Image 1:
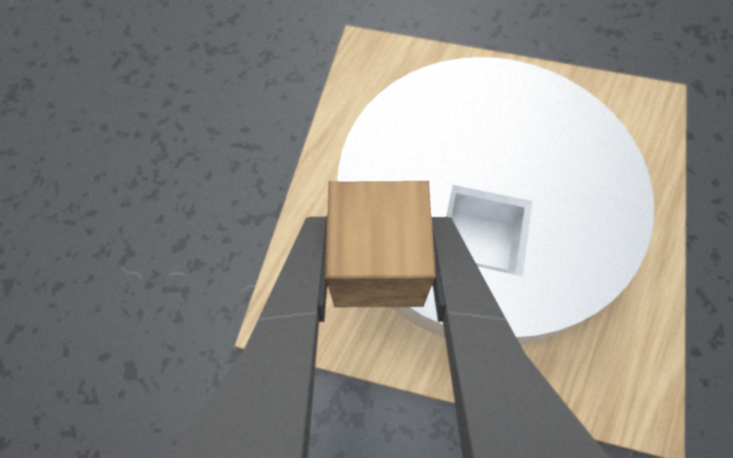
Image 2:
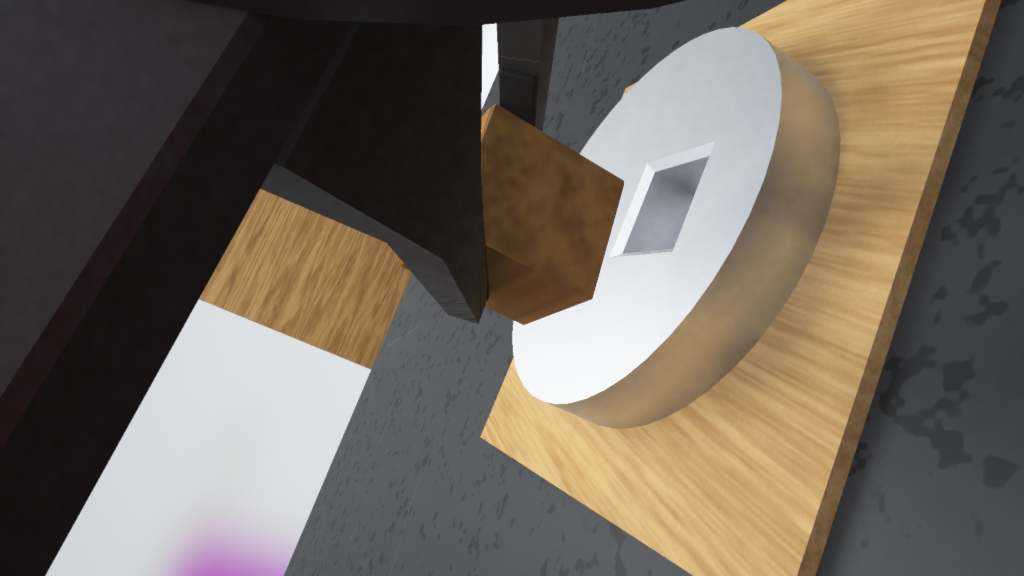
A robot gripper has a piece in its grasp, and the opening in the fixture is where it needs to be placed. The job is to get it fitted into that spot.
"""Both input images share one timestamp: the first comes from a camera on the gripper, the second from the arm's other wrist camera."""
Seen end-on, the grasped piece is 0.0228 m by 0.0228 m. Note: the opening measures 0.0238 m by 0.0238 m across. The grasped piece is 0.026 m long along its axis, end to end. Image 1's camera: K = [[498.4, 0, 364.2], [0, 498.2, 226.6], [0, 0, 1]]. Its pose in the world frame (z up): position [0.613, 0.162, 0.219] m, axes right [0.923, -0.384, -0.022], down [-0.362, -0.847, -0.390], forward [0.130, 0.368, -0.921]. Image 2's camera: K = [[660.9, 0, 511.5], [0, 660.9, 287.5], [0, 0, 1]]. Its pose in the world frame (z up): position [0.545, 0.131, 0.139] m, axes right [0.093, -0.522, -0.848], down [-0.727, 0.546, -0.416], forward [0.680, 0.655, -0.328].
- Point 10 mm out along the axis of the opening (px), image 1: (492, 216)
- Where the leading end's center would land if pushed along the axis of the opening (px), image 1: (378, 293)
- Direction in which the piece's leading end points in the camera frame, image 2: [0.85, 0.42, 0.33]
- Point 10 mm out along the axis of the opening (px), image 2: (626, 184)
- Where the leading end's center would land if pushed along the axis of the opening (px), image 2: (693, 320)
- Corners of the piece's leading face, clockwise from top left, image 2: (558, 224), (624, 185), (592, 298), (527, 323)
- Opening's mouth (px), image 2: (658, 203)
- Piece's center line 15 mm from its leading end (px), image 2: (502, 219)

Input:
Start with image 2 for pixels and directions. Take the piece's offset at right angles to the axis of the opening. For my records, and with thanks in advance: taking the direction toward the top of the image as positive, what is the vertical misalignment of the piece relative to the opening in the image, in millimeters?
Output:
-18.1 mm
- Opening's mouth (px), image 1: (486, 228)

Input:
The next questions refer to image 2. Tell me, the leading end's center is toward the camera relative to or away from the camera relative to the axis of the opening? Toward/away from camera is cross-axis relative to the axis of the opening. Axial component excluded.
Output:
Toward

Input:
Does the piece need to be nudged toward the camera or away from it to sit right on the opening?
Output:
Away from it
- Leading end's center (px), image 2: (573, 257)
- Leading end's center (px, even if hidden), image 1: (378, 265)

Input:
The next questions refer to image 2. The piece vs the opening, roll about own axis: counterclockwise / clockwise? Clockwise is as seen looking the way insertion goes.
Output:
Counterclockwise
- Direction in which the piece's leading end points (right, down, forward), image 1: [0.02, 0.39, 0.92]
